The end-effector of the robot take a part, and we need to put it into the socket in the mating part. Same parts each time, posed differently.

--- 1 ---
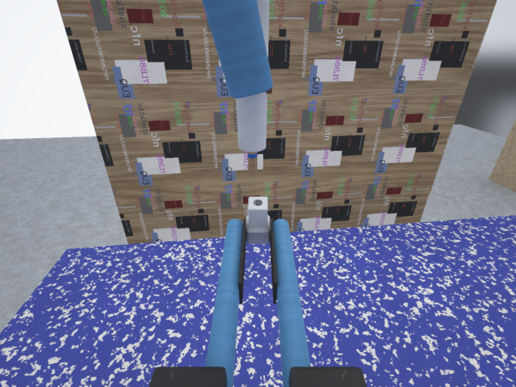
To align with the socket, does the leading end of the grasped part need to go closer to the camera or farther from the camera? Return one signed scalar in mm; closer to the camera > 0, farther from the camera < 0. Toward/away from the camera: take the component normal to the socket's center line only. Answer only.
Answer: -1.4

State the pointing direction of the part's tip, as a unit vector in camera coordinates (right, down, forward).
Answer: [0.00, 0.75, 0.66]

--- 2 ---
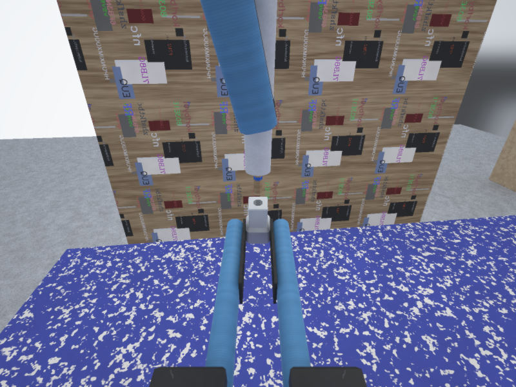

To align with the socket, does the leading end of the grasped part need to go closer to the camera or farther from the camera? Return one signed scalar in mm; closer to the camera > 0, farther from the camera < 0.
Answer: 0.0

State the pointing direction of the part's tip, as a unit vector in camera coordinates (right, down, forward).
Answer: [0.00, 0.75, 0.66]

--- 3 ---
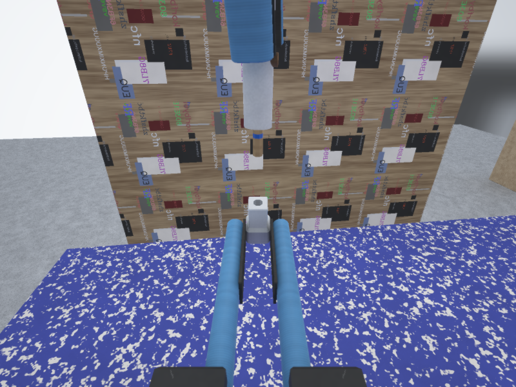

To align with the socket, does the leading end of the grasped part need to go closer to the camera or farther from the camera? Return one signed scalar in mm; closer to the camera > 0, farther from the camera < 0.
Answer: 0.0

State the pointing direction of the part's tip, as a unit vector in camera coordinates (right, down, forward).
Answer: [0.00, 0.84, 0.54]

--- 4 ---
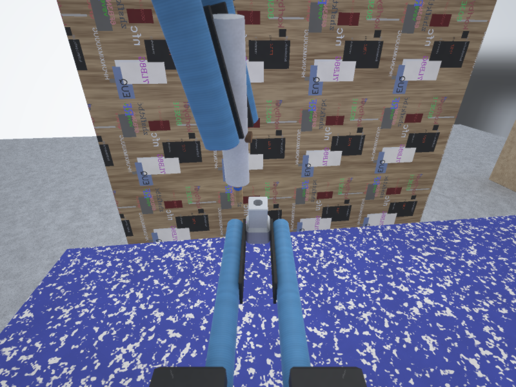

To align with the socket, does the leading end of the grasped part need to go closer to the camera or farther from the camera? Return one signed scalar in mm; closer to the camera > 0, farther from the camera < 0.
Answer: 2.0

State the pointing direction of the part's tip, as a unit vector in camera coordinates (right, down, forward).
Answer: [0.00, 0.72, 0.69]

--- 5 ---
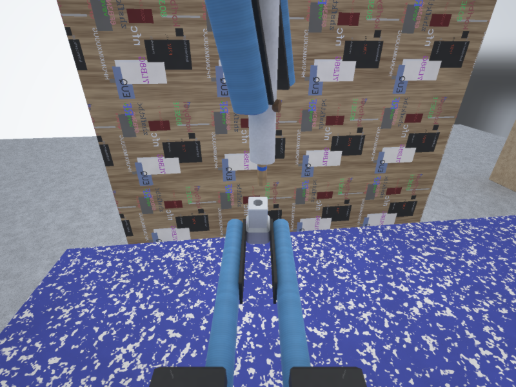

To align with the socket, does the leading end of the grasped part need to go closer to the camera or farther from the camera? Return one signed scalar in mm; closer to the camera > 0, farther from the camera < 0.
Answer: -0.1

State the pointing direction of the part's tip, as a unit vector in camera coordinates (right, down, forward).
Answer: [0.01, 0.82, 0.57]

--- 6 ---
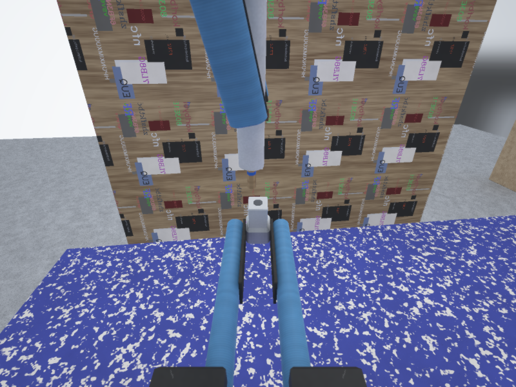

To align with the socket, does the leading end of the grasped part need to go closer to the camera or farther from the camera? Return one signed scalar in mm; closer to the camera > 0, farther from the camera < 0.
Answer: 1.3

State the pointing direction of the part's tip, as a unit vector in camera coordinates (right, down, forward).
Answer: [0.00, 0.74, 0.67]

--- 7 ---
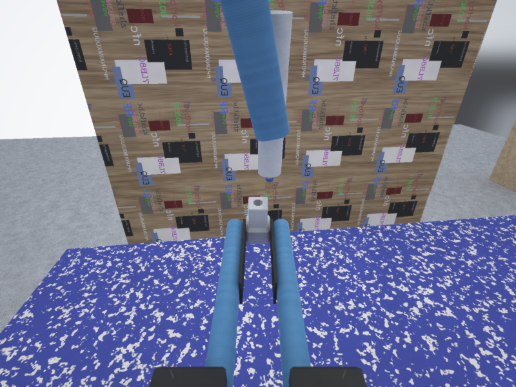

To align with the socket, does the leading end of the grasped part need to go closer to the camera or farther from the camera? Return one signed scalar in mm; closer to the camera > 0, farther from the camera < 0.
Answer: 7.6

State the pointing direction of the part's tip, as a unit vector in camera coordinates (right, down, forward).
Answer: [0.00, 0.74, 0.67]

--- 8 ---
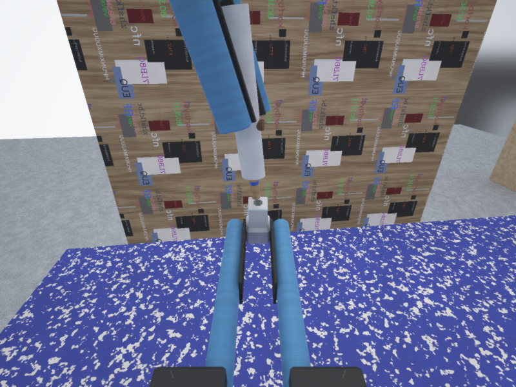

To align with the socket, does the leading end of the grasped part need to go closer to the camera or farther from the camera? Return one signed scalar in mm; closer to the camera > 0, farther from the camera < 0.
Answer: 0.7

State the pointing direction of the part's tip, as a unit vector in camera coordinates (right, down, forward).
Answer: [0.10, 0.83, 0.54]
